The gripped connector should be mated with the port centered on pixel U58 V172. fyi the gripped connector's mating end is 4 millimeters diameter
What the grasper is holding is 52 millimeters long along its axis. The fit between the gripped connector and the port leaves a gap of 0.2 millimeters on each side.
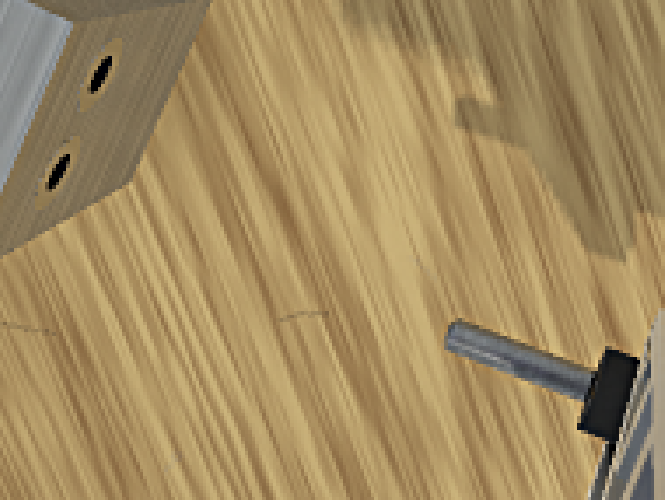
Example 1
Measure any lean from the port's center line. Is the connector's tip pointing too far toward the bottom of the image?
Yes
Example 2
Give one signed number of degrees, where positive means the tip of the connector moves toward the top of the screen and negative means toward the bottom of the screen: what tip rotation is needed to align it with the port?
4
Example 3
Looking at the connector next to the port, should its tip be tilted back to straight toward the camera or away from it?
Its tip should be tilted back toward the camera.
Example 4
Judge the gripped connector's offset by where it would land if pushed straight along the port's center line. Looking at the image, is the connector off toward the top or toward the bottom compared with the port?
It's off toward the top of the image.
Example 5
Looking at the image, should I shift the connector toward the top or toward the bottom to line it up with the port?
Shift it toward the bottom of the image.
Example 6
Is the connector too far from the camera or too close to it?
Too far from the camera, by 4.6 mm.
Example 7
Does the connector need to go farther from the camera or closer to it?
Closer to the camera, by 4.6 mm.
